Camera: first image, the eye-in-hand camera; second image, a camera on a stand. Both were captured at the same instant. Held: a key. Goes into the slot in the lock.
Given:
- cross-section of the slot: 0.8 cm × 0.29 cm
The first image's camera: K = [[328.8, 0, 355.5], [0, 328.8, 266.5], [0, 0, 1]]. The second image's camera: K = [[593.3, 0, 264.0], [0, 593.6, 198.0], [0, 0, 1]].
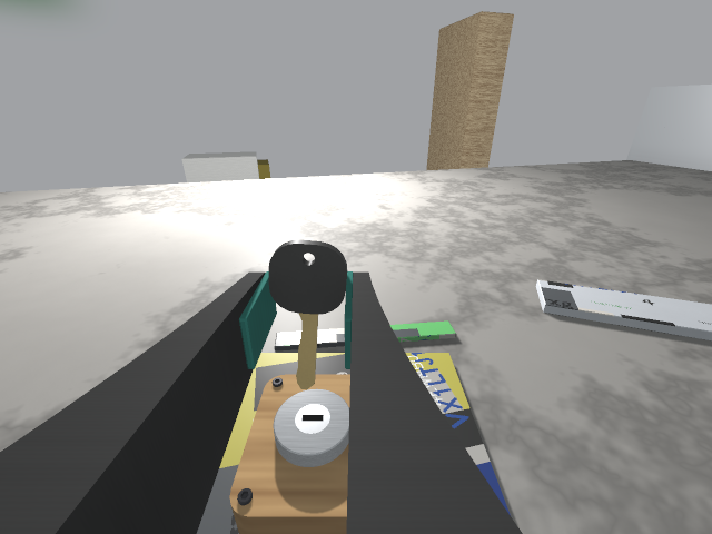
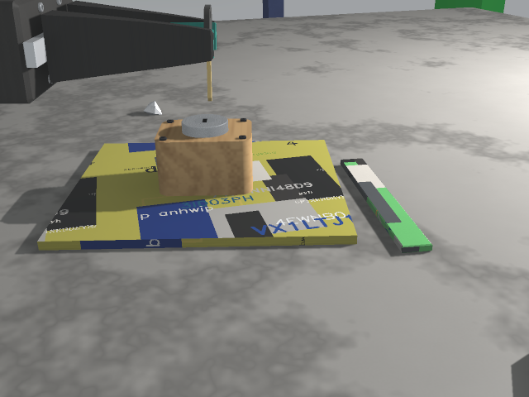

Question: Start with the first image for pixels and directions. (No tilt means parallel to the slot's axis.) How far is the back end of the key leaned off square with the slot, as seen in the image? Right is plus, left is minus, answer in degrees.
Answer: 5.4°
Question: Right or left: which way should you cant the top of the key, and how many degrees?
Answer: Left, 5.4 degrees
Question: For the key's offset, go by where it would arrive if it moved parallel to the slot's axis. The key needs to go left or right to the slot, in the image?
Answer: Right
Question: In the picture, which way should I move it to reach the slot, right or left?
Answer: right
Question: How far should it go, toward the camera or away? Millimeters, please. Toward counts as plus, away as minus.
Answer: +4.2 mm
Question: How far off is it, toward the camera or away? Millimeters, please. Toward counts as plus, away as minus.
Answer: -4.2 mm
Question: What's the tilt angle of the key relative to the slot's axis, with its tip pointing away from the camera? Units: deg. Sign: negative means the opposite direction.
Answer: -0.6
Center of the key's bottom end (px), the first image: [304, 387]
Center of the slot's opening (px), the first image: [312, 418]
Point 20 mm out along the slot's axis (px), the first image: [309, 378]
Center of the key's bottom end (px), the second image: [210, 100]
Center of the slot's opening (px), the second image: [204, 120]
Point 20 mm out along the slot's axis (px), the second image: [203, 89]
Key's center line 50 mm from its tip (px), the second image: [207, 19]
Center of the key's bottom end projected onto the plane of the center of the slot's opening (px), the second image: [210, 119]
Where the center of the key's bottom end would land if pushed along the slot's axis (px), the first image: [306, 409]
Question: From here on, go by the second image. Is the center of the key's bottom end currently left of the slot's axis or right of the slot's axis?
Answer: Right
